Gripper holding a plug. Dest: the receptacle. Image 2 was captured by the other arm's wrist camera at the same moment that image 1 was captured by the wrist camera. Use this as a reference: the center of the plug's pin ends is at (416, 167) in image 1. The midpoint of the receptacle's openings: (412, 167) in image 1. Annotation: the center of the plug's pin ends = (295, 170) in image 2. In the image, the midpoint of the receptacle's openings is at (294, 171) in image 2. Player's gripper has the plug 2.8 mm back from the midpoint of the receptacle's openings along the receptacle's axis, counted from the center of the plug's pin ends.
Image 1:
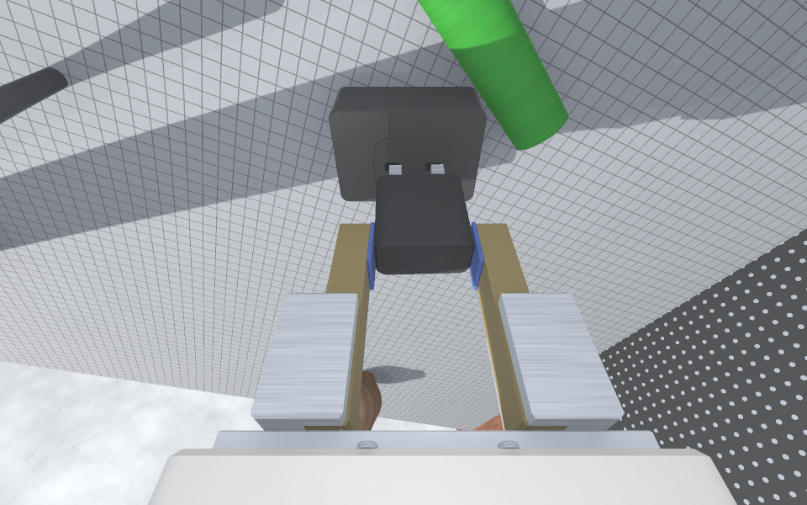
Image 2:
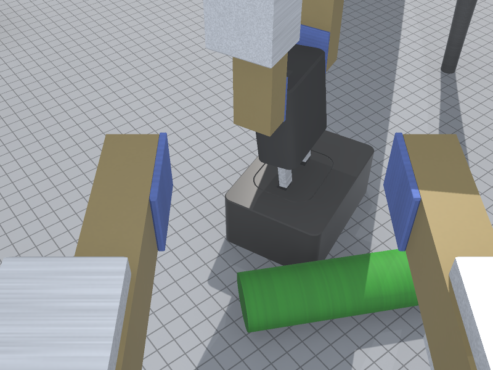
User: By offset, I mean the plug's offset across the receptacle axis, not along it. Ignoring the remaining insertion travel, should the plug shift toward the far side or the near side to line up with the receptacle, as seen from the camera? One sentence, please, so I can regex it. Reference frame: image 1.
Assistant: It should shift toward the far side.
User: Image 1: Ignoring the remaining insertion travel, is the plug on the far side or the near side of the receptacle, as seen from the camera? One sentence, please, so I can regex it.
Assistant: It is on the near side.
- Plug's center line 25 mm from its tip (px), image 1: (418, 199)
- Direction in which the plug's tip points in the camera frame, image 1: [-0.03, -0.78, 0.63]
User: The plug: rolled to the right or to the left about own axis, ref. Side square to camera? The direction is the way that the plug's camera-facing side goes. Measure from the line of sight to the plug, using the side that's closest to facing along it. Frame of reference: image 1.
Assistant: Right
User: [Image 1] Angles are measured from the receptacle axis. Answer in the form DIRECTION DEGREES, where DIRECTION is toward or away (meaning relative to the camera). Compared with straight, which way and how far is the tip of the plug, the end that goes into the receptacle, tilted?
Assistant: toward 6.4
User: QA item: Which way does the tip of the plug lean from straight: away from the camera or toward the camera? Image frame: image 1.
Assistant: The tip leans 6.4° toward the camera.
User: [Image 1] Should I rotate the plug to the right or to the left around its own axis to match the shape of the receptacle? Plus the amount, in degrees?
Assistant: 0.0 deg
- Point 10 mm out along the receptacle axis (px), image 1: (412, 177)
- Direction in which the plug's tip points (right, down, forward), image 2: [0.11, 0.74, 0.66]
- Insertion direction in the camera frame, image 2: [0.00, 0.72, 0.69]
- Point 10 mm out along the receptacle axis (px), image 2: (295, 157)
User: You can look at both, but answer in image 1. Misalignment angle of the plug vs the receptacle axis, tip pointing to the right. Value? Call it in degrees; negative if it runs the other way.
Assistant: -1.3
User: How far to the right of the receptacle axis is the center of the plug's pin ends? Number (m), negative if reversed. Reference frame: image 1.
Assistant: 0.0020
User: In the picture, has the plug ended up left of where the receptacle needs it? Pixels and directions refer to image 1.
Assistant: No
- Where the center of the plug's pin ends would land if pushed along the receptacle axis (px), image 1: (415, 164)
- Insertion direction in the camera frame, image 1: [0.00, -0.71, 0.71]
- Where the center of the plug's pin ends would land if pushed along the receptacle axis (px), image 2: (295, 174)
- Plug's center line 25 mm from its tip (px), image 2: (292, 132)
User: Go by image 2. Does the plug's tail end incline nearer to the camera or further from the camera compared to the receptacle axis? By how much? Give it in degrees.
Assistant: Further, 0.9 deg
